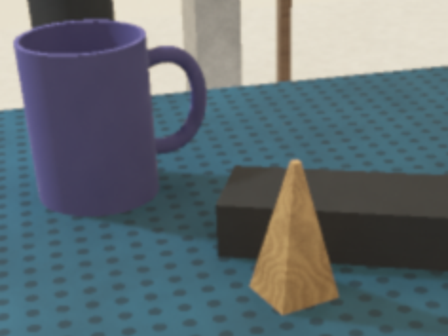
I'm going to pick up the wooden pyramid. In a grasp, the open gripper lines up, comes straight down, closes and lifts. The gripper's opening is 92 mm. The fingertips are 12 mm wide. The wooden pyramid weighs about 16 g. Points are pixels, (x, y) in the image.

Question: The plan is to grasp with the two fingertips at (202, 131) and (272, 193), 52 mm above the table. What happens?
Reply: A finger hits the wooden pyramid on the way in.
